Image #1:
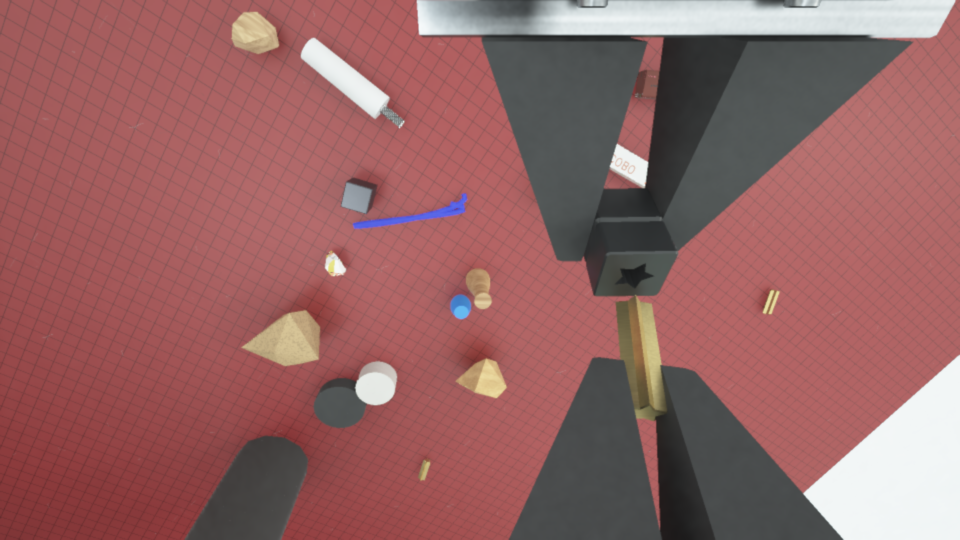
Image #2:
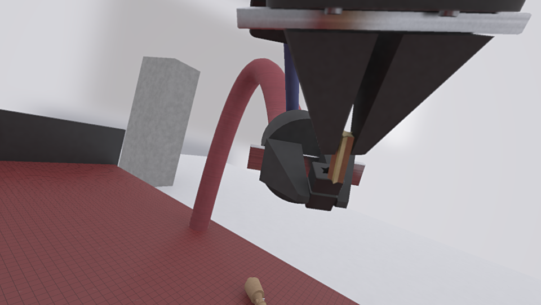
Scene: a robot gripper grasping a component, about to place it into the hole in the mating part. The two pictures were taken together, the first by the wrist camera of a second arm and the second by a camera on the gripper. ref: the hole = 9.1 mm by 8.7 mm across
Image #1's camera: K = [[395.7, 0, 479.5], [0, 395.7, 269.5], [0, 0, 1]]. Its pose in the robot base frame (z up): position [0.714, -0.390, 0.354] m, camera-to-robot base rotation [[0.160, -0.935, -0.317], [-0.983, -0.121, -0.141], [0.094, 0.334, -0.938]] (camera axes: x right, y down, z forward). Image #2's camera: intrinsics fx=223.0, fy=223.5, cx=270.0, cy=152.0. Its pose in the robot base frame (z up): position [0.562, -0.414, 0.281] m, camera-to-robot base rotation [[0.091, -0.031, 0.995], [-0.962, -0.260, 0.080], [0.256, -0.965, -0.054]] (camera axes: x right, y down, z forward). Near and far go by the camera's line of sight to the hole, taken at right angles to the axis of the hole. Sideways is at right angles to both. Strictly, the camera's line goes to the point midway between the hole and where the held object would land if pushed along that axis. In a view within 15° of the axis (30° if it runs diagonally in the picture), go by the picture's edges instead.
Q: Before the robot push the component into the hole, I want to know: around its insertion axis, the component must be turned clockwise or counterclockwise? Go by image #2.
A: Clockwise
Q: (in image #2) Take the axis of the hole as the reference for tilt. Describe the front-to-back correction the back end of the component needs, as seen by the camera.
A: Leaning away from the camera
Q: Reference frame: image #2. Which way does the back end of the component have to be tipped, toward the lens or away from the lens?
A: Away from the lens
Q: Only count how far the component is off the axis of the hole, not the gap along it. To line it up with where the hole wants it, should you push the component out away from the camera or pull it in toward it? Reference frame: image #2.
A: Push out
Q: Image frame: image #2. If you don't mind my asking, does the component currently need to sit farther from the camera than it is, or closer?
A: farther
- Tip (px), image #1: (632,305)
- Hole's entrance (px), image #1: (633,276)
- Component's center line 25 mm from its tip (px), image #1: (644,403)
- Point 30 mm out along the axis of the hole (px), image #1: (678,403)
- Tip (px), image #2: (335,179)
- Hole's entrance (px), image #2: (328,171)
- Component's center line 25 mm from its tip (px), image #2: (345,137)
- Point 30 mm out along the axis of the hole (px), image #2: (347,122)
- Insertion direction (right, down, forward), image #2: [-0.18, 0.83, 0.53]
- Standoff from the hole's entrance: 1.6 mm
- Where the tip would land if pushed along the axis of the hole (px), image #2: (334,181)
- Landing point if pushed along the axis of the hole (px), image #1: (630,300)
